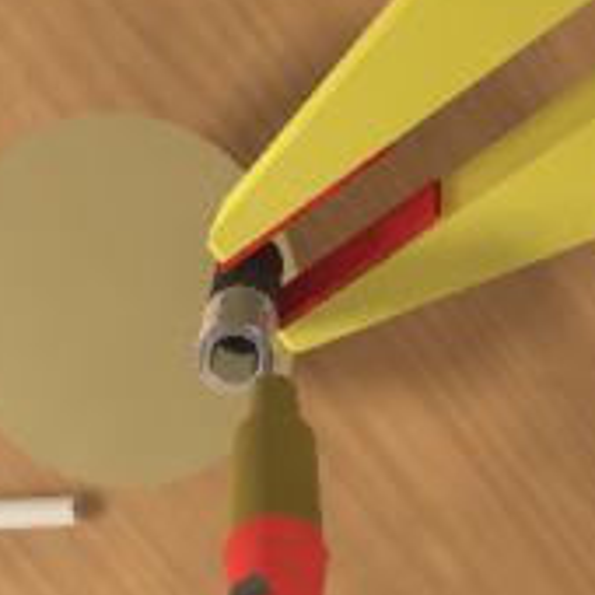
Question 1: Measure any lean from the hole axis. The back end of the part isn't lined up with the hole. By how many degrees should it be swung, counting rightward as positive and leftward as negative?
-3.0°

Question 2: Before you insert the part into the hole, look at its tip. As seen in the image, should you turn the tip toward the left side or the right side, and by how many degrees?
The right side, 3.0 degrees

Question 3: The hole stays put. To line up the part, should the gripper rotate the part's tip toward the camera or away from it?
Rotate the tip 4.5° away from the camera.

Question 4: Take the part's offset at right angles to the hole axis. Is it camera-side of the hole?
No.

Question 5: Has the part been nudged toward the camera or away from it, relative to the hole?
Away from it

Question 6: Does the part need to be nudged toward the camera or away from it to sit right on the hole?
Toward it

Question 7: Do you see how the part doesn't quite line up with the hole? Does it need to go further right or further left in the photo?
It needs to go further left.
